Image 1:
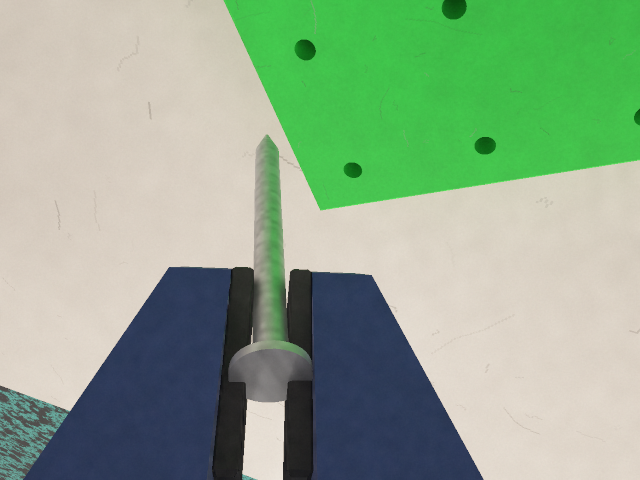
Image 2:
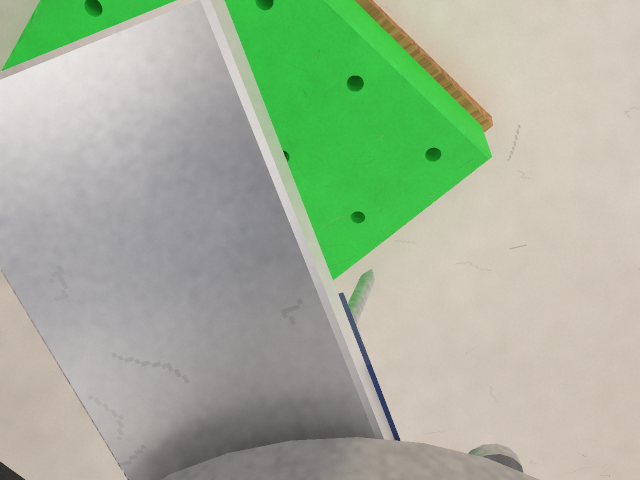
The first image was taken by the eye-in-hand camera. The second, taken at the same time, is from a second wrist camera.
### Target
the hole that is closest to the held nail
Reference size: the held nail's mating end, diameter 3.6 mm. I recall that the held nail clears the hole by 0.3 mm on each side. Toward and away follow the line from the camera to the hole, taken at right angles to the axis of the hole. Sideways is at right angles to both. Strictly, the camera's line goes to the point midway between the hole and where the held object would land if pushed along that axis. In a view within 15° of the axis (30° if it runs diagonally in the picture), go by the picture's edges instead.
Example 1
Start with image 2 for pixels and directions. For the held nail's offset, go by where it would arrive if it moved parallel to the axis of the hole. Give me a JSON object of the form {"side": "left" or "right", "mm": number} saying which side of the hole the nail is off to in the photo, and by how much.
{"side": "right", "mm": 4}
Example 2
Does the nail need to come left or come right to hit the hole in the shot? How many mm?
Left, 4 mm
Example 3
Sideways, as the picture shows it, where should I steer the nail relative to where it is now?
Further left
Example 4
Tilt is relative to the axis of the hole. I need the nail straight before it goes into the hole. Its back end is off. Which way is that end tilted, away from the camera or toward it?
Toward the camera.
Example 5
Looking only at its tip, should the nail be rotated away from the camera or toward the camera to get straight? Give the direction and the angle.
Toward the camera, 14.4°
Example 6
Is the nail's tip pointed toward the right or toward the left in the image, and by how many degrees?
Toward the right, 11.6°
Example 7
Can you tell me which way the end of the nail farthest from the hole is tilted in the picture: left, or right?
Left
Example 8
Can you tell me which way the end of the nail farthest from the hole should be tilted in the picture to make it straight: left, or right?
Right
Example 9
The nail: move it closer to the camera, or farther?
Farther
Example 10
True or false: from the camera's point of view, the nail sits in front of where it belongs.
True
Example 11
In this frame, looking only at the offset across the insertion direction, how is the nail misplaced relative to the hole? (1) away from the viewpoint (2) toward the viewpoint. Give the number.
2
